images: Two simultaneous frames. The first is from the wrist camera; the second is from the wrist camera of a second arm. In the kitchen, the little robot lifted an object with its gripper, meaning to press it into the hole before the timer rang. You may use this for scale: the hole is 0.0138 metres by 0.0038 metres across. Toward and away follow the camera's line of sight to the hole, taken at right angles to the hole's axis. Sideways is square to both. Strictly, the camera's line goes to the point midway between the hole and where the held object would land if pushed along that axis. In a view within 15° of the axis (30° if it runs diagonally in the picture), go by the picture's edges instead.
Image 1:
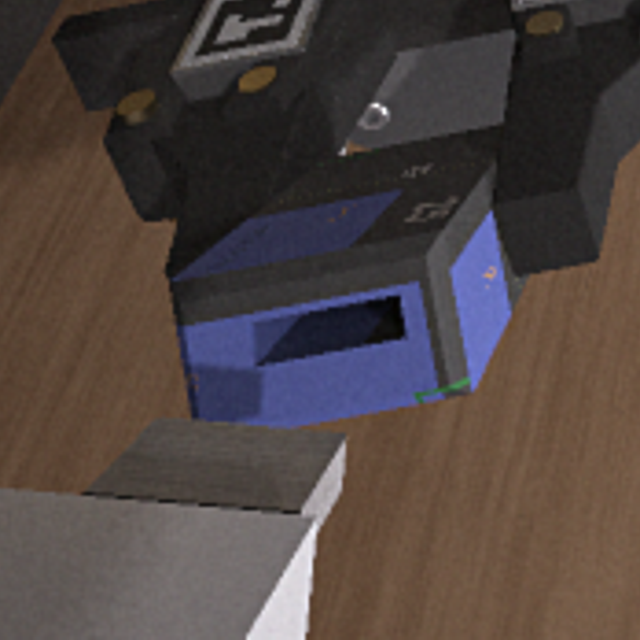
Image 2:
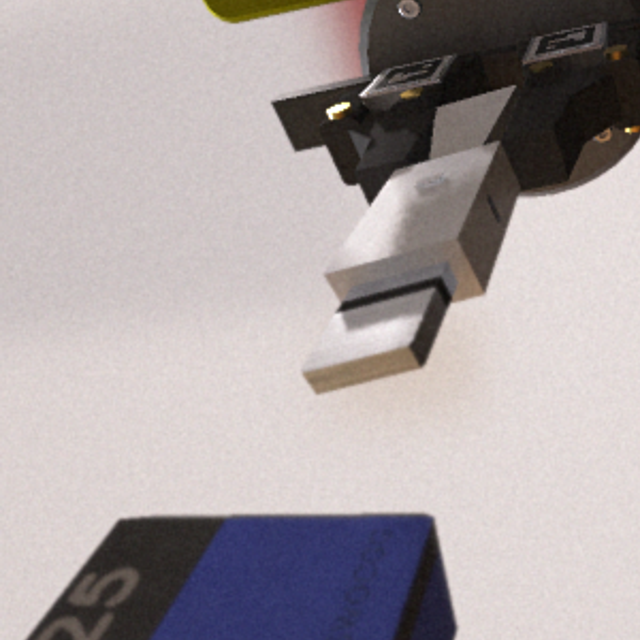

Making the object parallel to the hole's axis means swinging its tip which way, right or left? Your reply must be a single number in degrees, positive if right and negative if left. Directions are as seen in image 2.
-2
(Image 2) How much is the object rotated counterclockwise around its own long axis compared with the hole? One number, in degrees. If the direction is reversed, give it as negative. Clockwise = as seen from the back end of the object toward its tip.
-16
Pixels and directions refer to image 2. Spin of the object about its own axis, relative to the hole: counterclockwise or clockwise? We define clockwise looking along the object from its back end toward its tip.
Clockwise
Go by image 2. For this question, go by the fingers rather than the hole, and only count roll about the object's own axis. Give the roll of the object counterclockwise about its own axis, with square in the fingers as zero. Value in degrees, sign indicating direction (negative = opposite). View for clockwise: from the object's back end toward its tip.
-5
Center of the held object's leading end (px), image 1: (251, 450)
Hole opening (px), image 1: (326, 330)
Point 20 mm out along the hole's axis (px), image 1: (234, 442)
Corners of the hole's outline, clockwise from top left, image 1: (246, 323), (399, 294), (407, 338), (254, 367)
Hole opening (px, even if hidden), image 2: (286, 552)
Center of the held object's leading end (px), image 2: (361, 370)
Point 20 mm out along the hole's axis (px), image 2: (373, 385)
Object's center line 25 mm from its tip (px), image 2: (423, 248)
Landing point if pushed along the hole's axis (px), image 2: (261, 552)
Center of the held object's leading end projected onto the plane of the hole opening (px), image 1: (350, 324)
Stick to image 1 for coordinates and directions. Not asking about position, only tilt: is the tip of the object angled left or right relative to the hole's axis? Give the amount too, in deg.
1 degree left
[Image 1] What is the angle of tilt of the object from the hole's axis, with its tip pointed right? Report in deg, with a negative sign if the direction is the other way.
-1
